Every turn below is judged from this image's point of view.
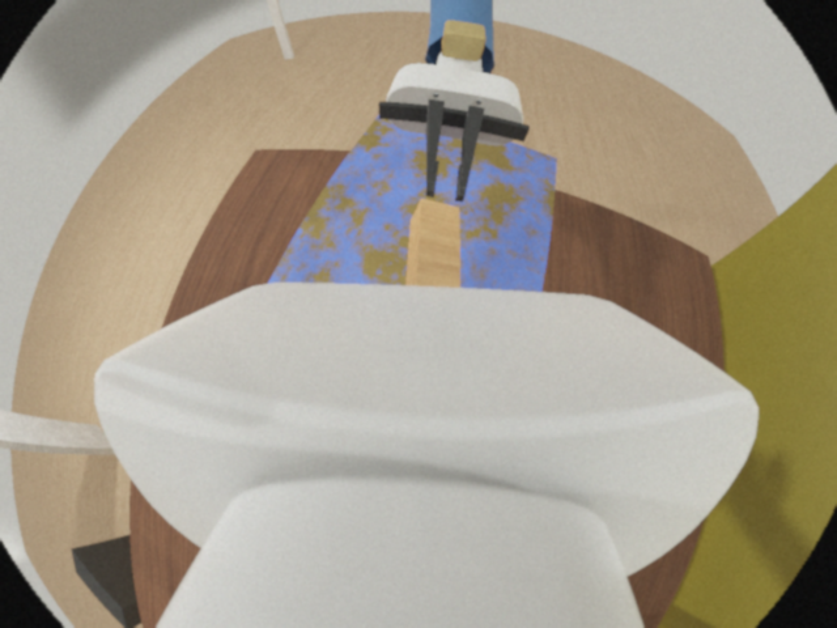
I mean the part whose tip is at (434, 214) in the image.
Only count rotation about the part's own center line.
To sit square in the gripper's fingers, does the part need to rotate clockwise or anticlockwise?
anticlockwise
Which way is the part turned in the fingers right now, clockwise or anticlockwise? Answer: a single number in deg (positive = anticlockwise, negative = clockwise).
-18.2
